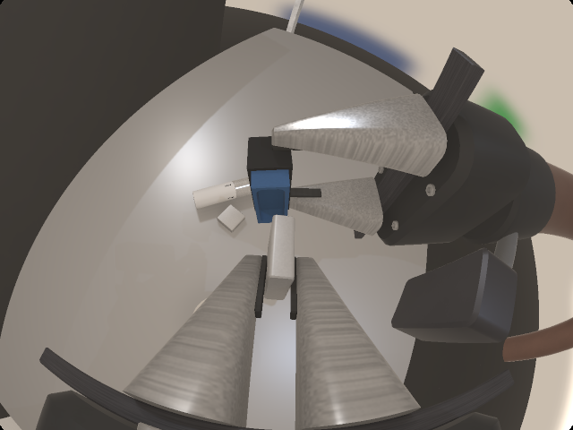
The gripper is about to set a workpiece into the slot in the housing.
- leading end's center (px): (280, 233)
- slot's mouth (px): (271, 207)
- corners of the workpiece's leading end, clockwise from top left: (274, 214), (294, 216), (284, 248), (268, 246)
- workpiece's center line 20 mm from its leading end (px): (277, 281)
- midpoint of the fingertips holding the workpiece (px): (279, 260)
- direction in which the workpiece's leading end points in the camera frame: [0.03, -0.78, 0.62]
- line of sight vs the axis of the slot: 61 deg
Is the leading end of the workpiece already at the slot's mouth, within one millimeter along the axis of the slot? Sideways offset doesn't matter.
no
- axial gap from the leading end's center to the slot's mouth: 10 mm
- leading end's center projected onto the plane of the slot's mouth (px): (278, 210)
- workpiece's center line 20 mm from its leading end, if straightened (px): (283, 284)
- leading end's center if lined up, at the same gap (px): (272, 230)
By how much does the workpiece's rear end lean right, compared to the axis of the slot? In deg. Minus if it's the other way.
-6
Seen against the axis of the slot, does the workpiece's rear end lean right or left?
left
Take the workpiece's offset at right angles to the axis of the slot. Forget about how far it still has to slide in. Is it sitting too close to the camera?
No
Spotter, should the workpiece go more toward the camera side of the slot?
Yes
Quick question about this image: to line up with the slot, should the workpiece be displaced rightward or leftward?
It should be displaced leftward.
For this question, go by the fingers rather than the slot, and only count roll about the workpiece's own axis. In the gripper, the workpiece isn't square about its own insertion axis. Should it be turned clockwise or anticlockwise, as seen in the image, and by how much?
anticlockwise, 7°
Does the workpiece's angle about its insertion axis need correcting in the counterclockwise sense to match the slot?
Yes.
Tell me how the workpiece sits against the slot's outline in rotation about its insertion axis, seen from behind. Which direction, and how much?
Clockwise, 7 degrees
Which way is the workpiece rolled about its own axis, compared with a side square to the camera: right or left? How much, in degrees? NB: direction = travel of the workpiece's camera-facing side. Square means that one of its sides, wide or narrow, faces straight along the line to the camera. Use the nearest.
right, 5 deg
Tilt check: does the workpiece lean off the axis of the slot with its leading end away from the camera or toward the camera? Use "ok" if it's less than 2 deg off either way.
away
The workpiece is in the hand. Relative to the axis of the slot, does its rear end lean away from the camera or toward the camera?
toward
